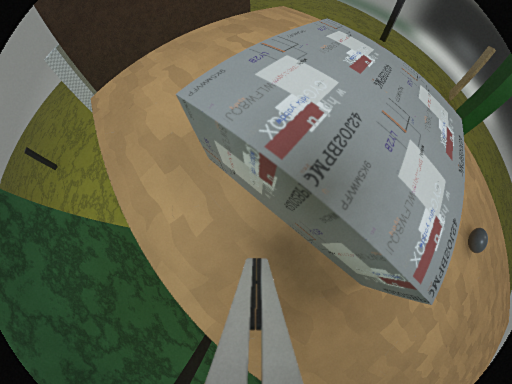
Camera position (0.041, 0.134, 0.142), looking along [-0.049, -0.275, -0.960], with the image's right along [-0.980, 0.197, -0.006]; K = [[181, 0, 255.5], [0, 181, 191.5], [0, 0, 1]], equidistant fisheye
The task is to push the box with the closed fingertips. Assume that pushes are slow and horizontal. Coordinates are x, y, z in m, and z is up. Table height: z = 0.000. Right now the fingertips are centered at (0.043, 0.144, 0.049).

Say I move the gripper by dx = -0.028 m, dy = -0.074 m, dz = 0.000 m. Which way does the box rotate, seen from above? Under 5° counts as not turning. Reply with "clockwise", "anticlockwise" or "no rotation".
clockwise

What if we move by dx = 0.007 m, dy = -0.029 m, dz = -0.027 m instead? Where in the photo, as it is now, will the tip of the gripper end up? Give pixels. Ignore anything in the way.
(238, 216)

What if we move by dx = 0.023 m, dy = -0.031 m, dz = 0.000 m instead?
(203, 210)

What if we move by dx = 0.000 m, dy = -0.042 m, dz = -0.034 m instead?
(245, 199)

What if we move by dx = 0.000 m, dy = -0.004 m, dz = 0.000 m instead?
(255, 253)
